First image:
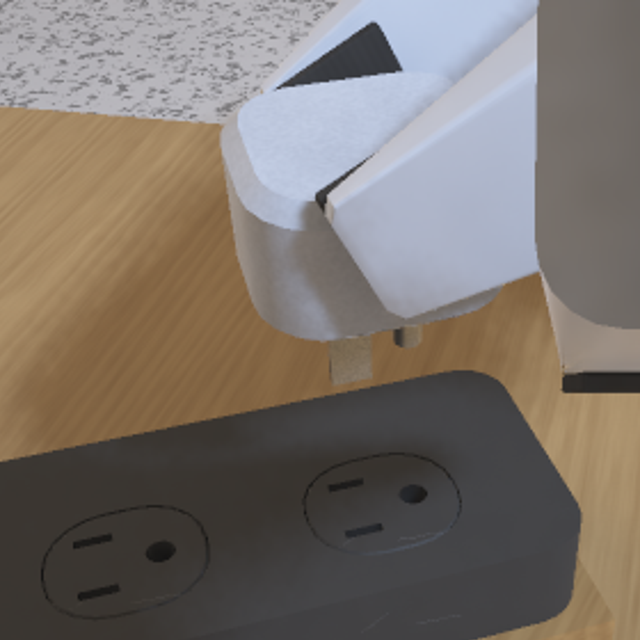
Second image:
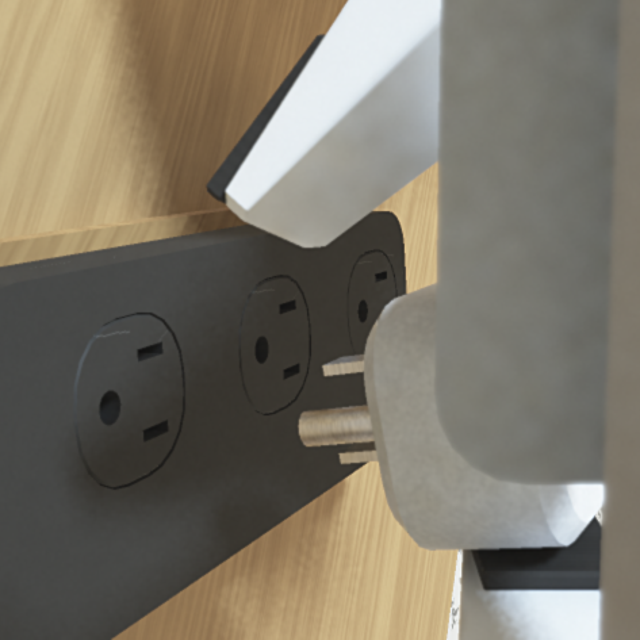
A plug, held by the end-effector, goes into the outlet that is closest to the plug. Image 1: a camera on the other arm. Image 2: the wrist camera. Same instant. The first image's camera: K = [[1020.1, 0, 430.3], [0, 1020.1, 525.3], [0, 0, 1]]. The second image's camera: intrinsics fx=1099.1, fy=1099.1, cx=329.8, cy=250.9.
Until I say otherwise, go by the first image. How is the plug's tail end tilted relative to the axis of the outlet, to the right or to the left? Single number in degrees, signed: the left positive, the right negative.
-2
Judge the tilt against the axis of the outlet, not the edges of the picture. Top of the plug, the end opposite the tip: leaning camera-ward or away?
Camera-ward
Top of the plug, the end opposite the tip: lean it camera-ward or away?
Away
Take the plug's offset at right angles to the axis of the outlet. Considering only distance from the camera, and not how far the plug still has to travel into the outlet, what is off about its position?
It is too far from the camera
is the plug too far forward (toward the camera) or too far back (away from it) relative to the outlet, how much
too far back, 1 mm
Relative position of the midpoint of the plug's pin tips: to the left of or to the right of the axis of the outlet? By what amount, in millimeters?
0 mm
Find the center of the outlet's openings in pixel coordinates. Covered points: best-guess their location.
(382, 501)
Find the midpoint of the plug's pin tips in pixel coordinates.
(371, 347)
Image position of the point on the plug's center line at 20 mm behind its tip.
(369, 243)
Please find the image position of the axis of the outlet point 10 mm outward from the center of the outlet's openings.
(379, 459)
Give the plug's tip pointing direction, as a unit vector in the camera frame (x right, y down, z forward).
[-0.03, 0.61, 0.79]
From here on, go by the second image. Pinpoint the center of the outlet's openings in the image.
(133, 398)
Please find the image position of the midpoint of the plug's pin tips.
(323, 418)
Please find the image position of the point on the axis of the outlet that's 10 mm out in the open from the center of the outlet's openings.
(188, 402)
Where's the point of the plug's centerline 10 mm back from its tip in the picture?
(387, 412)
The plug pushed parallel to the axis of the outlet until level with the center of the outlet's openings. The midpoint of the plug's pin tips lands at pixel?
(133, 406)
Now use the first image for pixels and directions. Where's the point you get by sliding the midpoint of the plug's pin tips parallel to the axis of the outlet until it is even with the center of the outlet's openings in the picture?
(381, 497)
